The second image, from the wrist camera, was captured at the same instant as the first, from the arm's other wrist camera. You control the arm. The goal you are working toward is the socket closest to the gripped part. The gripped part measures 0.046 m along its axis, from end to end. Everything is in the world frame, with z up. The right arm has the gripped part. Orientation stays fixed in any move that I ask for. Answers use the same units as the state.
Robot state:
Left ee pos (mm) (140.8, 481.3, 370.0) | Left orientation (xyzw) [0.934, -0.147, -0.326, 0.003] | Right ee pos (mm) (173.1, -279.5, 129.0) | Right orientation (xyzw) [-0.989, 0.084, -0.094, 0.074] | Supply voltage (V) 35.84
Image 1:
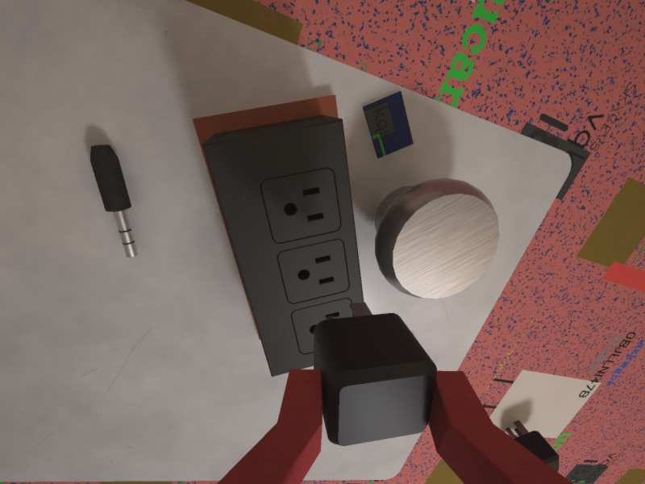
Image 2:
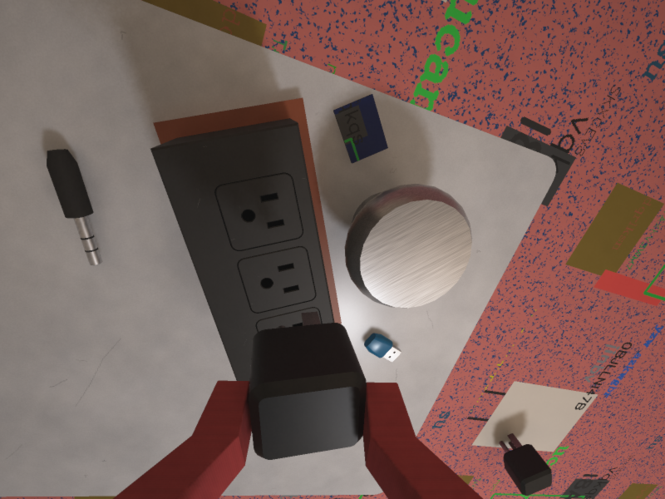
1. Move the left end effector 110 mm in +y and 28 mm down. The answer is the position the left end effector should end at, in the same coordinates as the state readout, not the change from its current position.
(140.8, 591.3, 342.0)

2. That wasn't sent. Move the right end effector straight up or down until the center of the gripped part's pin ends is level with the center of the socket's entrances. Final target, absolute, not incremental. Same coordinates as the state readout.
(173.1, -279.5, 89.3)
